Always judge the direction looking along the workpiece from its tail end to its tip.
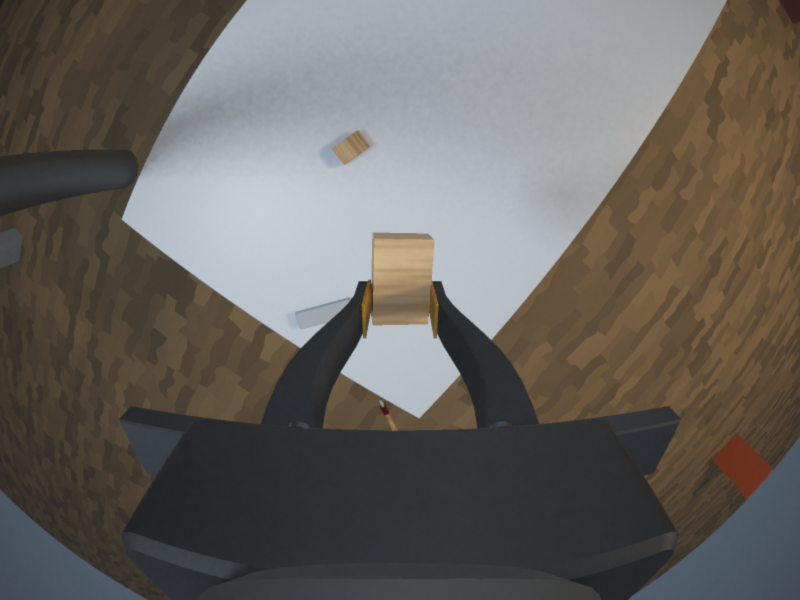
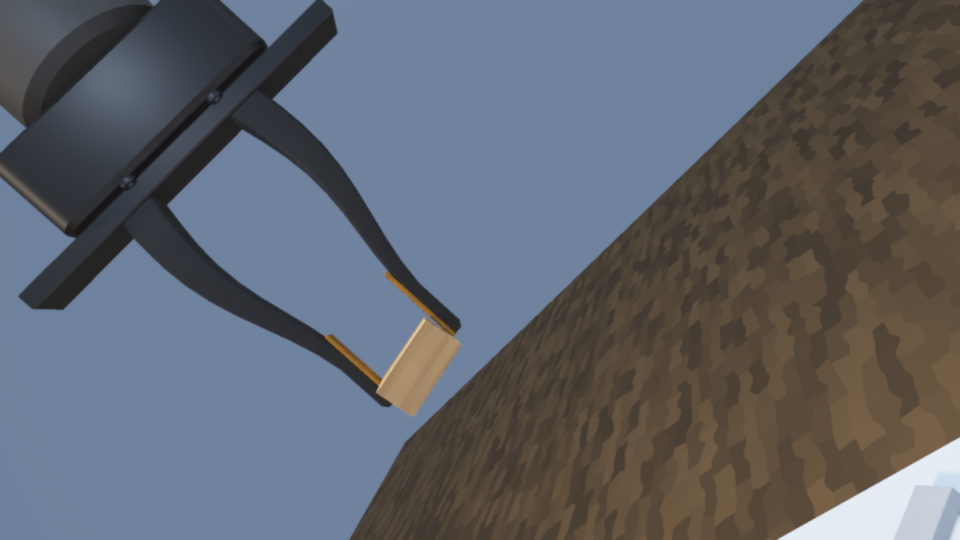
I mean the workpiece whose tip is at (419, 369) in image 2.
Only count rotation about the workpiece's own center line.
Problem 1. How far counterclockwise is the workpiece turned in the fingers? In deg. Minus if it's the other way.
-8

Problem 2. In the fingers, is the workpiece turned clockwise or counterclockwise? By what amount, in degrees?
Clockwise, 8 deg
